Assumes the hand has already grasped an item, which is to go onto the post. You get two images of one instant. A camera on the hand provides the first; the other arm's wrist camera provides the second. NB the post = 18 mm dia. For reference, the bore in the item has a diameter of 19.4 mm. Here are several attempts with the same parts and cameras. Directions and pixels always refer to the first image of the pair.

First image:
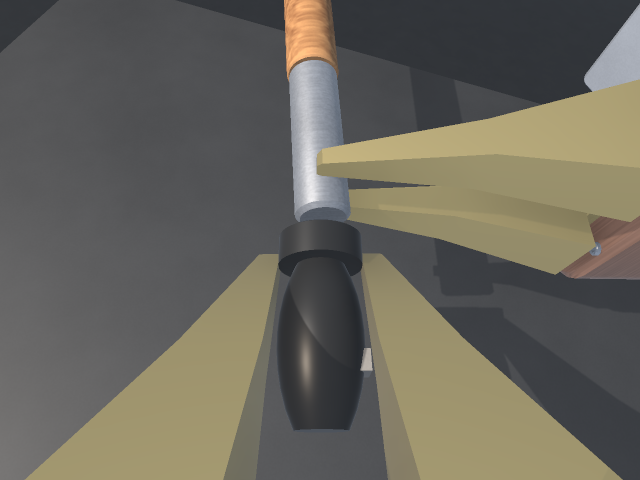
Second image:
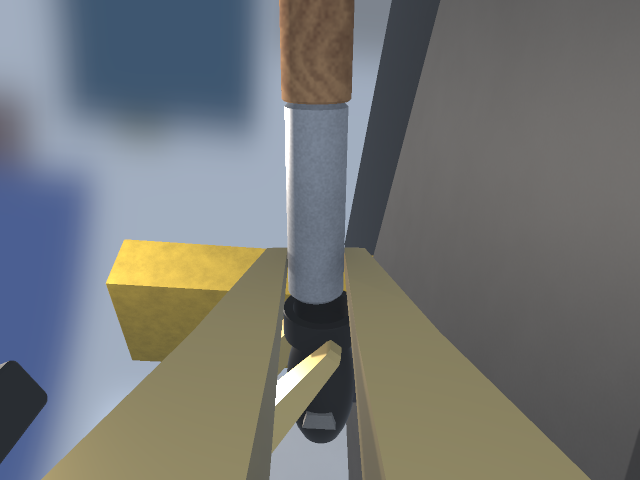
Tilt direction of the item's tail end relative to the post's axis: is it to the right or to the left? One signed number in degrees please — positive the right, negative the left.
-3
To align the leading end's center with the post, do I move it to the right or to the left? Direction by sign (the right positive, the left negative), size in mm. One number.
1.3

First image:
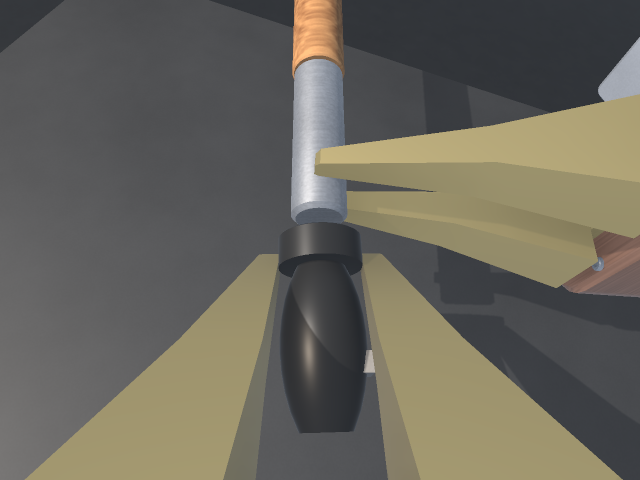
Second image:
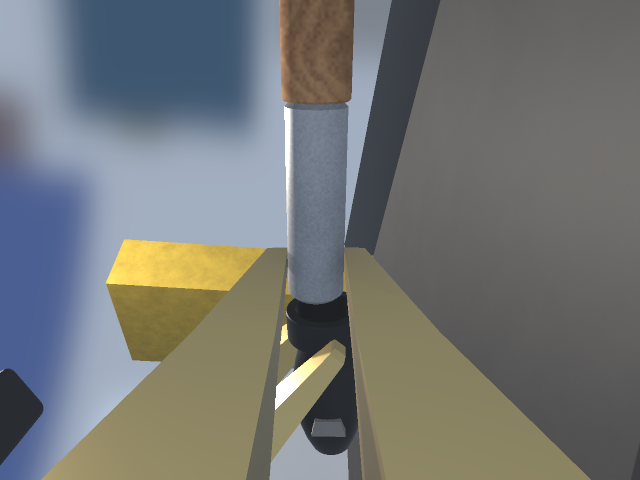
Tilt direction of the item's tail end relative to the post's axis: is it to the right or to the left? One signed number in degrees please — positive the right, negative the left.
2
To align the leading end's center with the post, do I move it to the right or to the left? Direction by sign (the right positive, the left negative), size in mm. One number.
-0.1

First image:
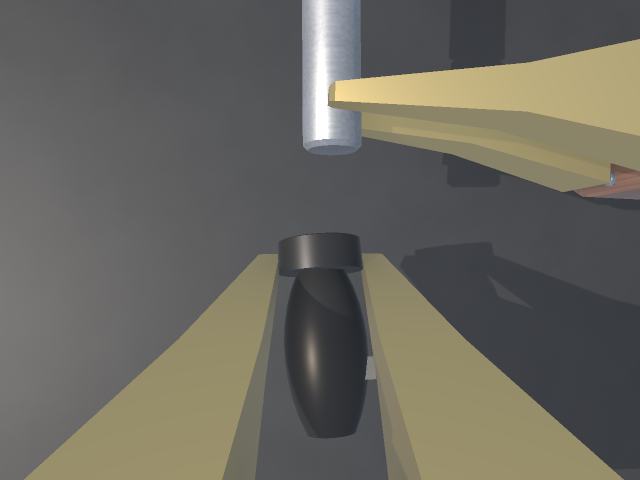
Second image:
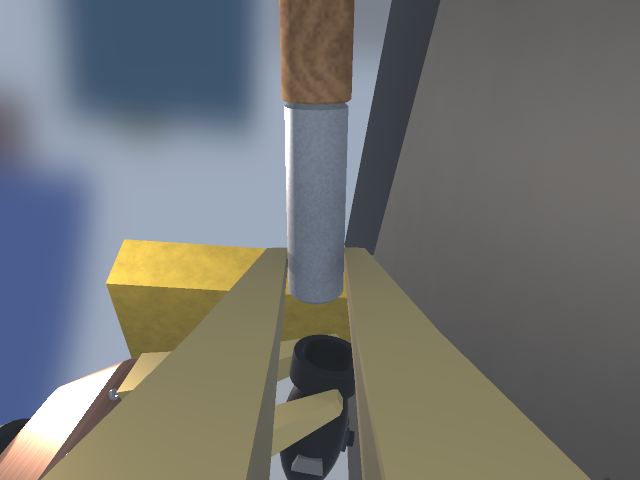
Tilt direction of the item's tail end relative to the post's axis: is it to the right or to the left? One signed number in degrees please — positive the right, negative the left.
3
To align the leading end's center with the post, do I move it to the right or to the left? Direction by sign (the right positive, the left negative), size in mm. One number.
4.3

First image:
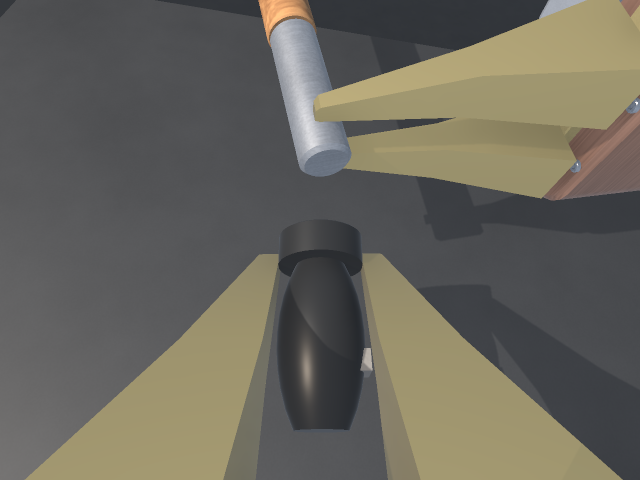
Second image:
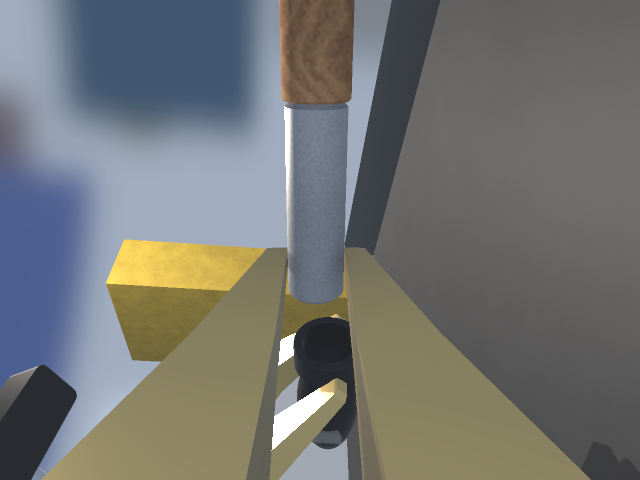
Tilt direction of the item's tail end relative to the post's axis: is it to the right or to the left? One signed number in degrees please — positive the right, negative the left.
-12
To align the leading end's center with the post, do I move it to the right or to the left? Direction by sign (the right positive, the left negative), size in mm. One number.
7.8
